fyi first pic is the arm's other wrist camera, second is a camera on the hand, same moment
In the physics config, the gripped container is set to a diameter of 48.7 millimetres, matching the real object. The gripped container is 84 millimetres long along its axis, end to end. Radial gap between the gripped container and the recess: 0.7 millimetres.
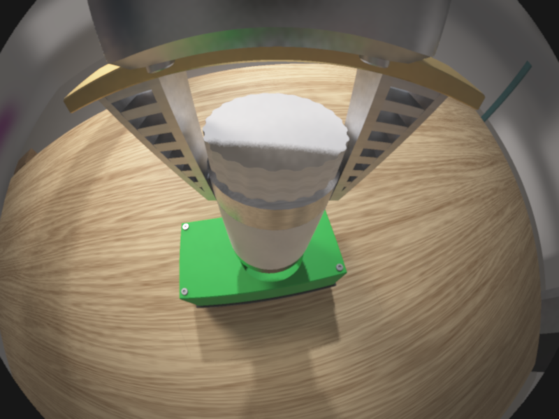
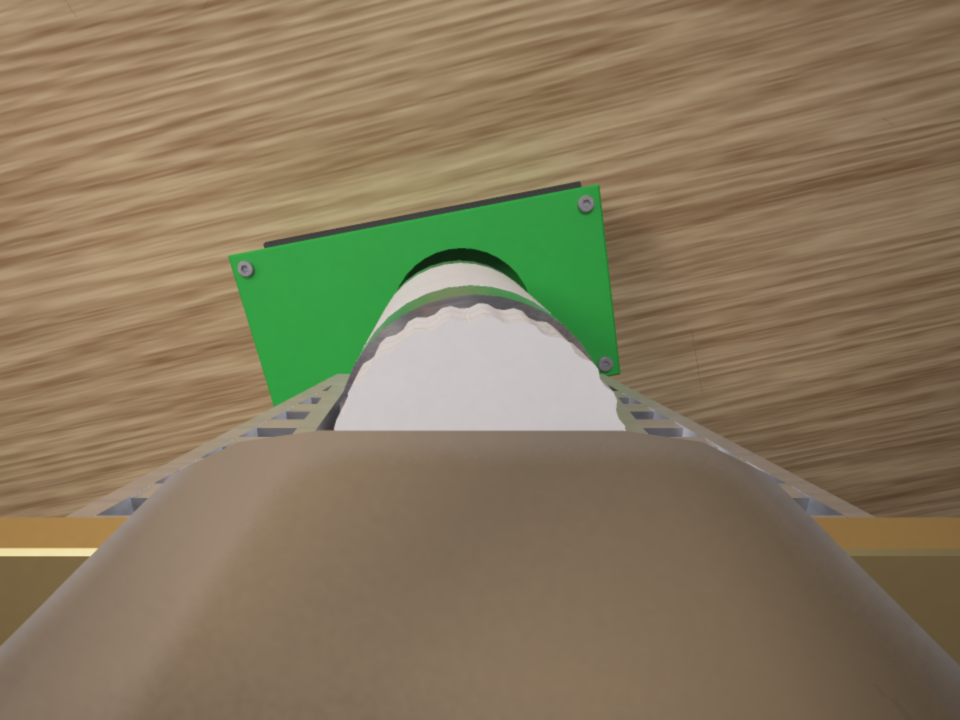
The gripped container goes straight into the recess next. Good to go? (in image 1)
Not yet. Swing the gripped container's tail end 3° to the left, pivoting on its leading end. Shift the gripped container 0.5 mm to the right and 1.3 mm further from the camera. Then push it straight in.
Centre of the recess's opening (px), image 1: (270, 249)
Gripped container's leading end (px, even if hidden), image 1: (269, 238)
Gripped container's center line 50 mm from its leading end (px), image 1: (272, 188)
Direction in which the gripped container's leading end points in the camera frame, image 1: [-0.06, 0.57, 0.82]
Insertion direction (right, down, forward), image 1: [0.00, 0.57, 0.82]
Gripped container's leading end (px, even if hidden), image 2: (459, 339)
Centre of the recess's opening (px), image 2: (462, 320)
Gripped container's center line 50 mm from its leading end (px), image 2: (468, 392)
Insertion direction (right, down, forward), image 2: [0.00, -0.27, 0.96]
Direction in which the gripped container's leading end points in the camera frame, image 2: [-0.06, -0.27, 0.96]
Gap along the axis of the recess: 24.0 mm
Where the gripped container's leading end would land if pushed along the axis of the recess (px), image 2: (461, 324)
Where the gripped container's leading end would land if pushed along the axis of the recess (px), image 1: (270, 251)

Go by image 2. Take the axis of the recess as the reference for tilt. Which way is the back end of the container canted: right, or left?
It's canted right.

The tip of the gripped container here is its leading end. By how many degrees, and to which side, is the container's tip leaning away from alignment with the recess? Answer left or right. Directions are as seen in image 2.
3 degrees, left

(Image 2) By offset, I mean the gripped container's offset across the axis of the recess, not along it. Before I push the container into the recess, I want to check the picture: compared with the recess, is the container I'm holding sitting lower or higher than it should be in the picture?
lower

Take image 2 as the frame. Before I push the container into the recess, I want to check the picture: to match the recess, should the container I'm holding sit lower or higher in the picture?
higher
